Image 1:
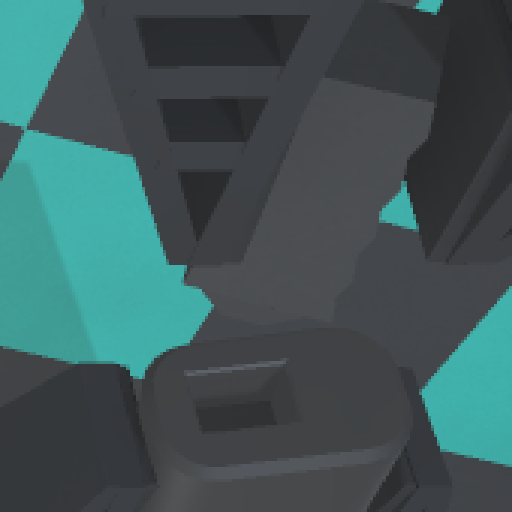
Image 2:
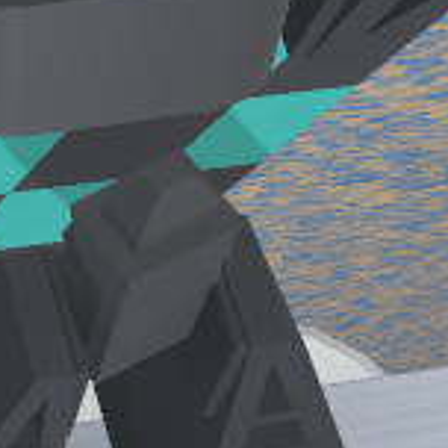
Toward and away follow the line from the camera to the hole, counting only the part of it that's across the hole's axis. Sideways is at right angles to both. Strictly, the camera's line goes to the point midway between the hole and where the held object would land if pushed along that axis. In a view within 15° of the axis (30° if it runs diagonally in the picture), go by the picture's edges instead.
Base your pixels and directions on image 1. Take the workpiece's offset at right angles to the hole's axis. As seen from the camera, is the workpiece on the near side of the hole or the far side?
near
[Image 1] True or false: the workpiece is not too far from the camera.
True
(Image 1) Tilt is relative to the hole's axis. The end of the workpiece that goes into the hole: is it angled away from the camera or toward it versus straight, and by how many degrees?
Toward the camera, 4°
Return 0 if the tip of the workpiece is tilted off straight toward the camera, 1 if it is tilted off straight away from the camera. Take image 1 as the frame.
0
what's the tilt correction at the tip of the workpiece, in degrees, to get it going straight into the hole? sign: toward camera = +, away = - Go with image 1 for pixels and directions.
-4°
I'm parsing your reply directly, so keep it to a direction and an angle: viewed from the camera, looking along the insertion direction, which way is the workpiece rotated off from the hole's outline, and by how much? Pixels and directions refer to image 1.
clockwise 25°
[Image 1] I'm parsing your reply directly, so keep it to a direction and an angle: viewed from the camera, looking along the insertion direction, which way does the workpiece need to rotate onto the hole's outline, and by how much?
counterclockwise 25°
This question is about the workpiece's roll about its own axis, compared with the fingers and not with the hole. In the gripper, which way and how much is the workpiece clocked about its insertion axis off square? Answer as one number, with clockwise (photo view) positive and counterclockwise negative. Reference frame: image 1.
20°
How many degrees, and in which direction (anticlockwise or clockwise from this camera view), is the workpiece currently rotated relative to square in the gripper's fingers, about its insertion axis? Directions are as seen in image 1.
20°, clockwise
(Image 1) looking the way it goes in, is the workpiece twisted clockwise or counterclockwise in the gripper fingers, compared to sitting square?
clockwise
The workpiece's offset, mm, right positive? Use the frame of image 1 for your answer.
-2 mm
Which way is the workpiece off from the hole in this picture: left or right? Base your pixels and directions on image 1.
left
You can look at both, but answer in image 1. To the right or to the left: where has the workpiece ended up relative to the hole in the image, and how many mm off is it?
To the left, 2 mm
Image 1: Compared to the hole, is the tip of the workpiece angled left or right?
Left.
